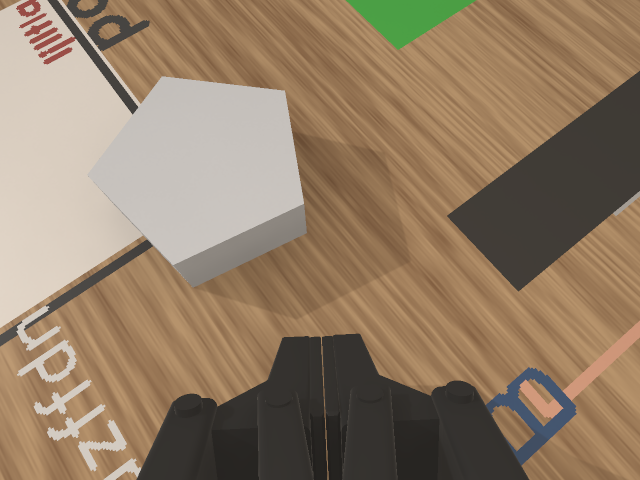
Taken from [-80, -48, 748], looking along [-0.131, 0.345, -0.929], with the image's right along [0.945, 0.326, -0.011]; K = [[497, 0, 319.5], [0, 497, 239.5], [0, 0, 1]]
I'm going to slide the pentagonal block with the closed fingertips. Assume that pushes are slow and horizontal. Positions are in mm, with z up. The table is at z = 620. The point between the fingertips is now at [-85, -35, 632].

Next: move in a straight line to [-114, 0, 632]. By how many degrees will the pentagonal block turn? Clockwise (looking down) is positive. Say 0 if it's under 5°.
-9

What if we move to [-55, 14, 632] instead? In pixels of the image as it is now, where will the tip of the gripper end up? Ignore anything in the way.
[499, 222]

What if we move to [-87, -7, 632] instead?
[354, 260]
